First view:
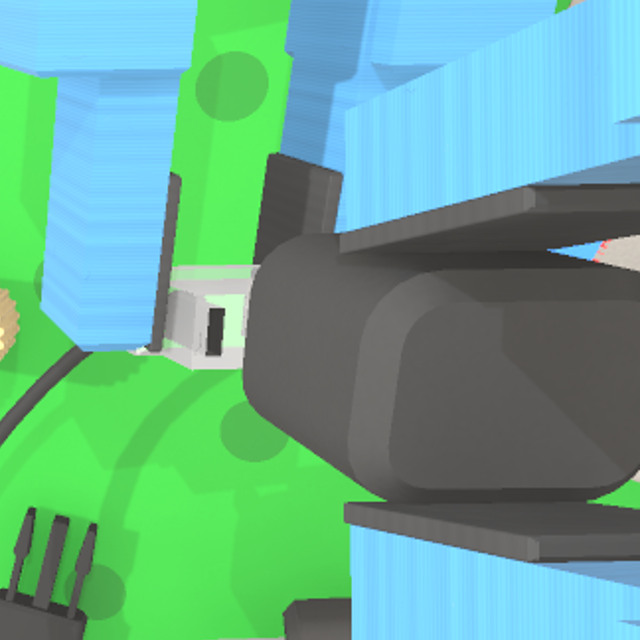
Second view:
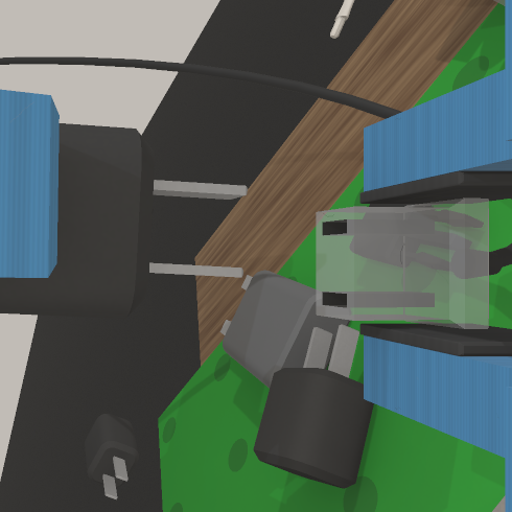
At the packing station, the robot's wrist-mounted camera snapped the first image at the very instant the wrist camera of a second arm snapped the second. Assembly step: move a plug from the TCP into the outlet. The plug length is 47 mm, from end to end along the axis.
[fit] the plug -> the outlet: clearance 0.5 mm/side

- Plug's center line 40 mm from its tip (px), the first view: (479, 377)
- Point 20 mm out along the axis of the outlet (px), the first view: (326, 357)
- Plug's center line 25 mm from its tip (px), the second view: (83, 223)
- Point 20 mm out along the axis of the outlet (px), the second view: (225, 263)
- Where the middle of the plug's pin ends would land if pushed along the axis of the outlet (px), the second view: (362, 233)
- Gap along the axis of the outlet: 21.4 mm
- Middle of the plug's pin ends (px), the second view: (238, 232)
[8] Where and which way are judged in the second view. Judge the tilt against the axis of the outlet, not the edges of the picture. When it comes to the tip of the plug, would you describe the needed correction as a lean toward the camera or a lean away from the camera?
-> Away
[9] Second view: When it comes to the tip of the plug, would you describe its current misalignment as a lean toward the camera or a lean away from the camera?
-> Toward
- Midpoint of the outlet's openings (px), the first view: (257, 331)
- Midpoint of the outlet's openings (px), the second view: (334, 263)
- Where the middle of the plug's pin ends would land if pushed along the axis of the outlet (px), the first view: (229, 279)
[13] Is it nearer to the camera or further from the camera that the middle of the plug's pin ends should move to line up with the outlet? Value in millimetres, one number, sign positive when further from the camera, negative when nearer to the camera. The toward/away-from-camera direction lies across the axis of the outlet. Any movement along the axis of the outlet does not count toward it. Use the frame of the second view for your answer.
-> +7.7
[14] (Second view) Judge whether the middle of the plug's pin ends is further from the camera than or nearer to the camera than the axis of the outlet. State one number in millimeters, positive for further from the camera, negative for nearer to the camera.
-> -7.7
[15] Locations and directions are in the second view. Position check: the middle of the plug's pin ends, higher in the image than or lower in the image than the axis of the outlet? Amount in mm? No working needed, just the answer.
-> Higher, 5.1 mm
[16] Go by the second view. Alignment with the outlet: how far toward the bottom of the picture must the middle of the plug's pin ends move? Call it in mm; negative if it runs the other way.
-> +5.1
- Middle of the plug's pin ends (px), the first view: (300, 300)
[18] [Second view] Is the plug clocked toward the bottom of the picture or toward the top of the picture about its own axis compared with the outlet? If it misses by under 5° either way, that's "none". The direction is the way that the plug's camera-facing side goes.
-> none
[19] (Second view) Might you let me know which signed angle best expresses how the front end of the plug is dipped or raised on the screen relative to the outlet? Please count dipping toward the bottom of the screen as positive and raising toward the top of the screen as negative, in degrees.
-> +2.9°
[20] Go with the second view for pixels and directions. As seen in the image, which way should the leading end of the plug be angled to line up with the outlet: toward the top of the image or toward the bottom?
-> top
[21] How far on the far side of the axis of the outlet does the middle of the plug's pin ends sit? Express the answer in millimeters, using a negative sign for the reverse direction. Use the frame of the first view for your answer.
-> -7.2
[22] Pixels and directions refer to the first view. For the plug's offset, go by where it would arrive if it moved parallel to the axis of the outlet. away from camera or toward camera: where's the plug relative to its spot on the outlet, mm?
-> toward camera, 7.2 mm
